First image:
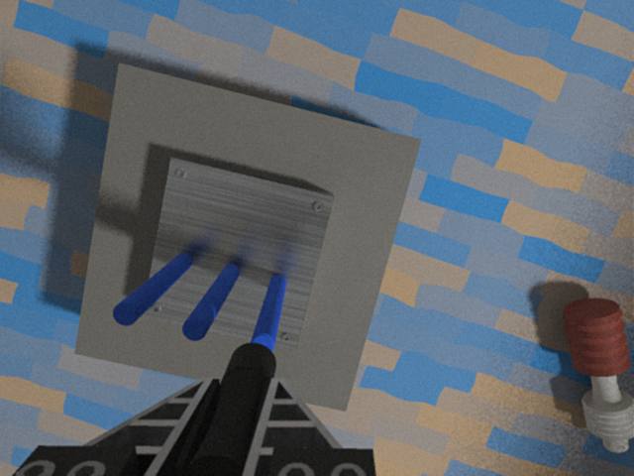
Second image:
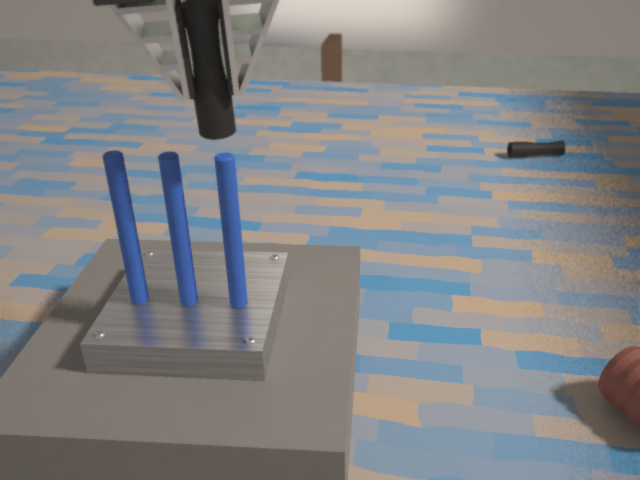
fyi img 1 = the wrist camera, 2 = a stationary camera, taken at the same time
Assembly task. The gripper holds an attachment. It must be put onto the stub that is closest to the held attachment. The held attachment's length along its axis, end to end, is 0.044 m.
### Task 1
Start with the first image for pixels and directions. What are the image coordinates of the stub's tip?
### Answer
(262, 345)
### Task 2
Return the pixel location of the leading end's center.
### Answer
(253, 362)
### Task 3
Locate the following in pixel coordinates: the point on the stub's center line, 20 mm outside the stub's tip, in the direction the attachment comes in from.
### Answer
(253, 377)
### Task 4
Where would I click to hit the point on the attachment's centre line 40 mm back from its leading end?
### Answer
(220, 467)
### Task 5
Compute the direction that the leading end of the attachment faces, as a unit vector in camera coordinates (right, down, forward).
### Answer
[0.02, -0.26, 0.96]
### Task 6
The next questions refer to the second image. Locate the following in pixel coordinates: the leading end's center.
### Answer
(217, 132)
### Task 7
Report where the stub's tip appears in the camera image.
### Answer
(224, 155)
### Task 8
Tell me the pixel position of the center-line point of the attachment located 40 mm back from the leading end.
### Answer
(200, 15)
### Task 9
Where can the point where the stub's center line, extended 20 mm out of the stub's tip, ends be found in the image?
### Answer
(219, 101)
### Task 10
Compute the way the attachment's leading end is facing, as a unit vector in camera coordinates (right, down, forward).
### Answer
[0.04, 0.83, 0.56]
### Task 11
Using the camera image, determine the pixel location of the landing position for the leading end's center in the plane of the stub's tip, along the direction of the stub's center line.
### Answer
(220, 157)
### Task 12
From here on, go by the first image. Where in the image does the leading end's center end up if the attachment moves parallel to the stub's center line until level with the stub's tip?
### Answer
(257, 348)
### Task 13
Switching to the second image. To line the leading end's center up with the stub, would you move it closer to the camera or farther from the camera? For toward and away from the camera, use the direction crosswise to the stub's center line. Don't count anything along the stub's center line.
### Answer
farther
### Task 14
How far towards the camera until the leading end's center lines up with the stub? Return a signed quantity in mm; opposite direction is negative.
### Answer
-1.0
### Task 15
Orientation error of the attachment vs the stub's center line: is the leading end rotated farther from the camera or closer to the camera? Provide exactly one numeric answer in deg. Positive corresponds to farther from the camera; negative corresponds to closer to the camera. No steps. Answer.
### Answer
3.8
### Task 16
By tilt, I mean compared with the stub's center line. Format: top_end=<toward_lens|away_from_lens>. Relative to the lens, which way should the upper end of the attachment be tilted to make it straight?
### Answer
top_end=away_from_lens
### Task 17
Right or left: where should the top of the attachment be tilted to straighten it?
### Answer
right
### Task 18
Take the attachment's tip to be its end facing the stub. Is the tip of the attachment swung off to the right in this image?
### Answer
Yes.
